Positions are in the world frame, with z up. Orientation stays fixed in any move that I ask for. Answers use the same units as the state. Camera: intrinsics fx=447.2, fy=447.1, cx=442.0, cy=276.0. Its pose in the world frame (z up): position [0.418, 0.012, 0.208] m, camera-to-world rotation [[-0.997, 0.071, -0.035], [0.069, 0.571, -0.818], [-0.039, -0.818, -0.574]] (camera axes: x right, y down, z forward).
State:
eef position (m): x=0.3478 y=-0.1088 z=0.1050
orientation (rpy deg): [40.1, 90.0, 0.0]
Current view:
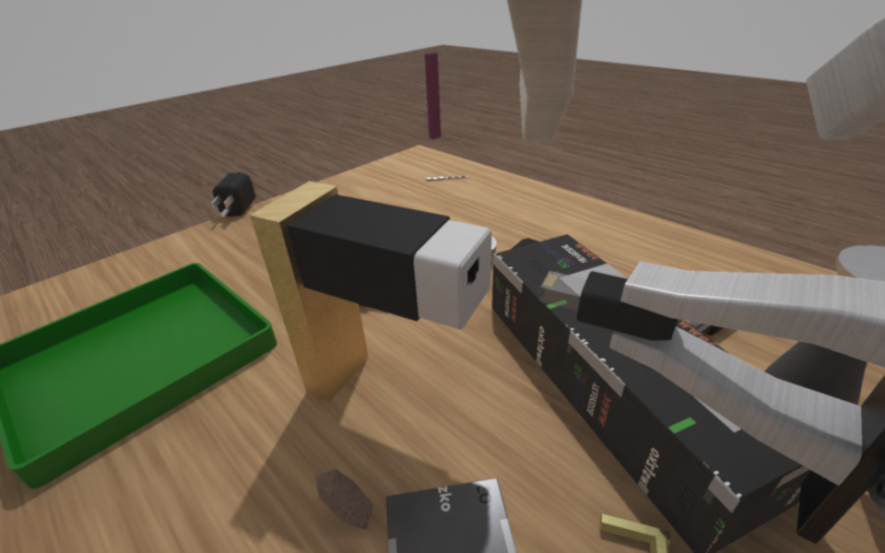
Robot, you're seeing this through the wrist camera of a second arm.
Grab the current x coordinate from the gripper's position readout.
0.3478 m

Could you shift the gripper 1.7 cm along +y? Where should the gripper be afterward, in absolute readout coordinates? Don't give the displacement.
x=0.3478 y=-0.0918 z=0.1050
